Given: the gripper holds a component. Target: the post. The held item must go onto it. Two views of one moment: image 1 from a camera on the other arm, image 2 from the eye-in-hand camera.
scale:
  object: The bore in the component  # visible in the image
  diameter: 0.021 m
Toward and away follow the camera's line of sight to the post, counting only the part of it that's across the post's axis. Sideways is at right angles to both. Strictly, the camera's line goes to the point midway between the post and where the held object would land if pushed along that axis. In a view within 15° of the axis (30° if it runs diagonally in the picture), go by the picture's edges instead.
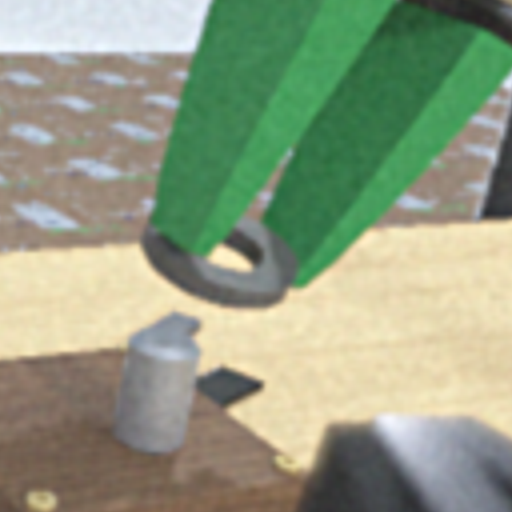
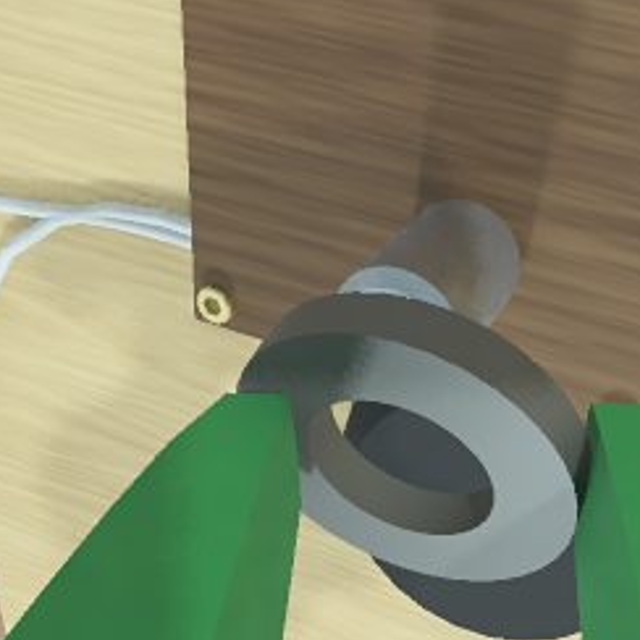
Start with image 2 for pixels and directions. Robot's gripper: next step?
Swing the component's rear end 9 degrees left and 14 degrees to the near side, pivoting on its leading end. Shift the component 9.4 mm left and 6.5 mm to the far side. Then slide it straight on.
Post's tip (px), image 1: [166, 337]
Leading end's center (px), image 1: [213, 264]
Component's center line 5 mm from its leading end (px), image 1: [221, 247]
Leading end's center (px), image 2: [419, 430]
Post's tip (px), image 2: [388, 340]
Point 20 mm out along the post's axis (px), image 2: [318, 419]
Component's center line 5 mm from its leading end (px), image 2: [402, 464]
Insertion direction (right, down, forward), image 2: [0.38, -0.56, 0.74]
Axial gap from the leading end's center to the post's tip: 18.2 mm
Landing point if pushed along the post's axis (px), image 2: [474, 355]
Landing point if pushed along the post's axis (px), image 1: [199, 331]
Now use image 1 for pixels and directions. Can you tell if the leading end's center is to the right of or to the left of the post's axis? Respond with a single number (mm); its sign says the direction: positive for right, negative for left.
7.7
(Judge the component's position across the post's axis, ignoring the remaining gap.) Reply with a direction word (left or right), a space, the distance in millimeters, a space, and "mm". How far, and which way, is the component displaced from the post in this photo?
right 7.7 mm
